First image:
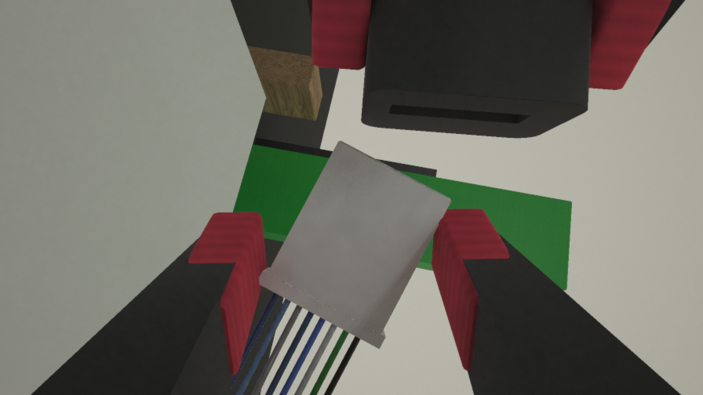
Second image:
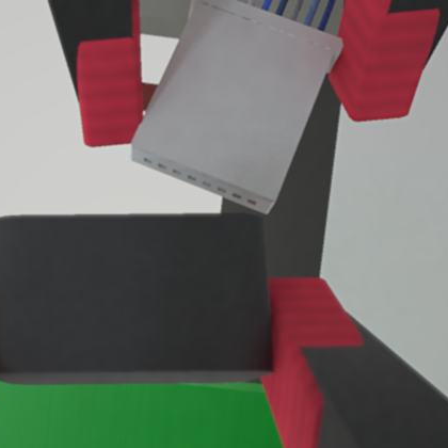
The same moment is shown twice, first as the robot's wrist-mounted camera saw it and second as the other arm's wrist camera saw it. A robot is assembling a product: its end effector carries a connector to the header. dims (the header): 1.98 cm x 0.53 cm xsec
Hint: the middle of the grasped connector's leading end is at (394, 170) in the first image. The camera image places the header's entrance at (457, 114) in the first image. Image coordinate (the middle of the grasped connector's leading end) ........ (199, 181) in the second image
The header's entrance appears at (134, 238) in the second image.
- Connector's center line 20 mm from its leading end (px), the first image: (332, 286)
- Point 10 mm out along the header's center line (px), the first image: (452, 182)
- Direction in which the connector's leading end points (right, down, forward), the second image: [-0.39, 0.89, -0.23]
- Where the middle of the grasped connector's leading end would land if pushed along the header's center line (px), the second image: (201, 246)
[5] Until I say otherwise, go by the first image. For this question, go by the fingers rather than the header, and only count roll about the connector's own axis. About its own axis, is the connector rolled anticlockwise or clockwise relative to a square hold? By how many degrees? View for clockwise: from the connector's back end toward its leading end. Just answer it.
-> Anticlockwise, 0.6°
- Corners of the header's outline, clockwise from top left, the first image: (391, 104), (531, 115), (518, 123), (388, 113)
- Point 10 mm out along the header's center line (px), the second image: (133, 158)
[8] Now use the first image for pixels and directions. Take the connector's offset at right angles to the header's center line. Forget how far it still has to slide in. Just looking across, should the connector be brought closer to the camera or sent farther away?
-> closer
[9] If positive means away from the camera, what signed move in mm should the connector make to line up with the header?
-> -3 mm
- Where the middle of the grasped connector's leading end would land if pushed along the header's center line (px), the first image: (398, 116)
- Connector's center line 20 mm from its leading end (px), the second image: (254, 51)
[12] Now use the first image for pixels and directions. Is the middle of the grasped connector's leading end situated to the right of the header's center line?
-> No
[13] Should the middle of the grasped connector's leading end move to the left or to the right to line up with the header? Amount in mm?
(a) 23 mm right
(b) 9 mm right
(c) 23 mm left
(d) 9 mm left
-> b
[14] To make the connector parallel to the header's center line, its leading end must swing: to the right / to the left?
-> Left
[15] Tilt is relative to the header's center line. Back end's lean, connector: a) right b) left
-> b
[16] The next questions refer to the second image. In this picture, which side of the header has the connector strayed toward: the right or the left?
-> It has strayed toward the right.
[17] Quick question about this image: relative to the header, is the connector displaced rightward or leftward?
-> It's displaced rightward.
